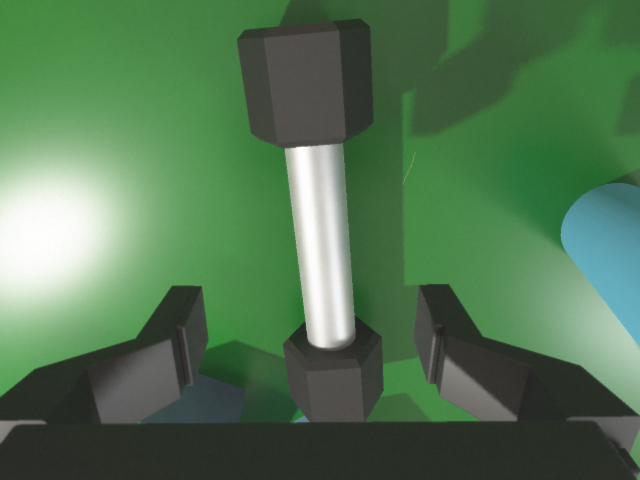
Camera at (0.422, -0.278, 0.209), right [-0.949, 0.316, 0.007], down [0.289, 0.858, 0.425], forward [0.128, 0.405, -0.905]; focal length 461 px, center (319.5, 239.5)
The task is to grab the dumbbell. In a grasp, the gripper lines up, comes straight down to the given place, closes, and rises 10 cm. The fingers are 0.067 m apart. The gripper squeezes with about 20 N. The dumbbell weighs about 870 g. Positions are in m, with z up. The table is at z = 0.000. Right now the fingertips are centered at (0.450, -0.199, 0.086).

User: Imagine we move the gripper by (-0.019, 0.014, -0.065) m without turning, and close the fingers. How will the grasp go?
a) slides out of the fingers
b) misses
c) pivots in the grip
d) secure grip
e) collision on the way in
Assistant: d

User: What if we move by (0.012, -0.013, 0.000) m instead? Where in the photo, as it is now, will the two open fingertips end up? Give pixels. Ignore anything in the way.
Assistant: (153, 290) and (369, 289)

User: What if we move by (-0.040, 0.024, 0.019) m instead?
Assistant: (351, 379) and (580, 378)

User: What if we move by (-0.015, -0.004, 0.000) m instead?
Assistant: (246, 290) and (461, 289)

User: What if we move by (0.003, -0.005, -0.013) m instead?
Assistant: (201, 282) and (397, 281)
